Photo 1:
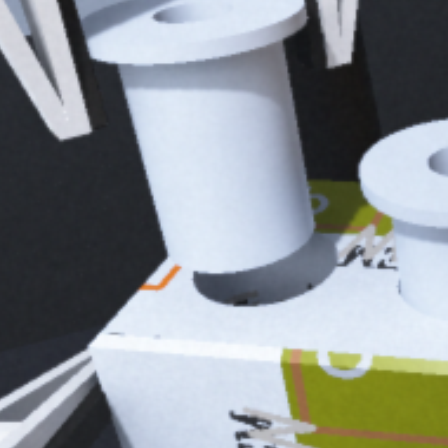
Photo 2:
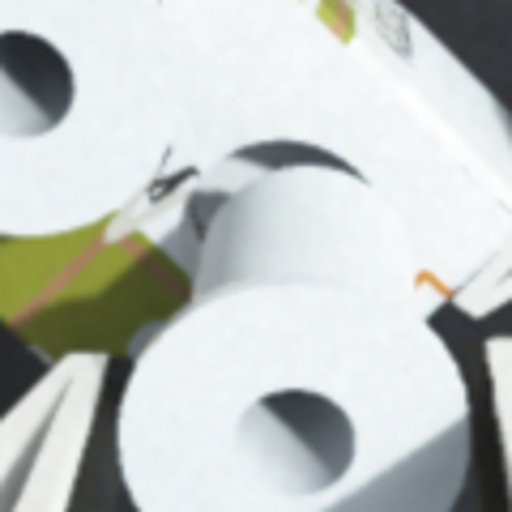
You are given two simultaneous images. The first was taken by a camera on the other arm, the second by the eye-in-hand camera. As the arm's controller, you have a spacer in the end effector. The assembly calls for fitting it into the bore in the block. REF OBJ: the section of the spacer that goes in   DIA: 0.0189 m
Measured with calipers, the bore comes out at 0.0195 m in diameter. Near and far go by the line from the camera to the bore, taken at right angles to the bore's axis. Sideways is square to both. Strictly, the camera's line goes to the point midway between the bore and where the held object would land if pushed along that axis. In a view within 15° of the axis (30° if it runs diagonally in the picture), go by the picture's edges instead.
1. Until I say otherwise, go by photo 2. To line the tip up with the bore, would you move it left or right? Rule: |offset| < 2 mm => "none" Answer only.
left
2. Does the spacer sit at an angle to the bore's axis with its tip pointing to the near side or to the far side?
near side
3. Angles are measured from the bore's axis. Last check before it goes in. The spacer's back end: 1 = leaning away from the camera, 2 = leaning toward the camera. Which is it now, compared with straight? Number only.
1
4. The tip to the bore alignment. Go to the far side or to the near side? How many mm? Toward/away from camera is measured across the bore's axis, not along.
0 mm
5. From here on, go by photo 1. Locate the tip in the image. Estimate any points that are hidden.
(242, 234)
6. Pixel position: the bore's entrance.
(266, 264)
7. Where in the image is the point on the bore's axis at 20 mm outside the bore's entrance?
(240, 131)
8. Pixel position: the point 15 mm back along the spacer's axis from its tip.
(219, 130)
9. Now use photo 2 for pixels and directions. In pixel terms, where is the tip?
(306, 263)
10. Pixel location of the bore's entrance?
(282, 237)
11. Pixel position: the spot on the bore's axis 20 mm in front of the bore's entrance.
(272, 332)
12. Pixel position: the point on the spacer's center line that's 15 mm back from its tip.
(301, 344)
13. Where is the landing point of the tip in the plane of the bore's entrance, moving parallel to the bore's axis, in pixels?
(308, 239)
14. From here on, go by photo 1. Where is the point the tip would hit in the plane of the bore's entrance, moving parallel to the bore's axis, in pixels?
(249, 270)
